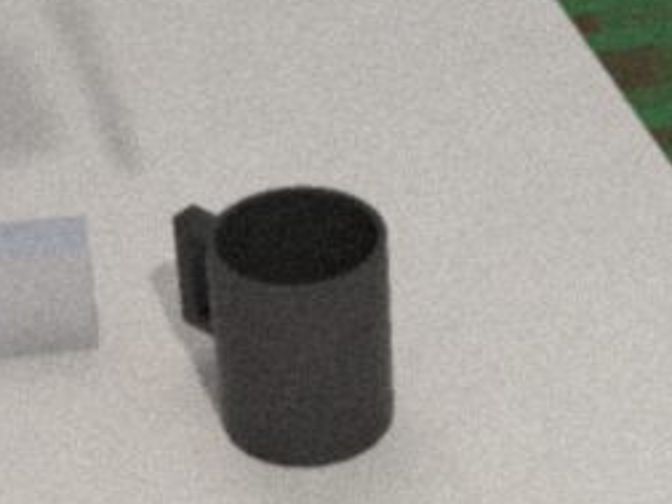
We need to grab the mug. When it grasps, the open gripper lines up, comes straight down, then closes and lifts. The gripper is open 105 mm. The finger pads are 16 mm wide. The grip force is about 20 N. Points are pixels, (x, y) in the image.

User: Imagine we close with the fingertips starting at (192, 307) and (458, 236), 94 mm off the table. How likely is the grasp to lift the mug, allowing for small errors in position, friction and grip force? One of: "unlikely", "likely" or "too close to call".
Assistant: unlikely
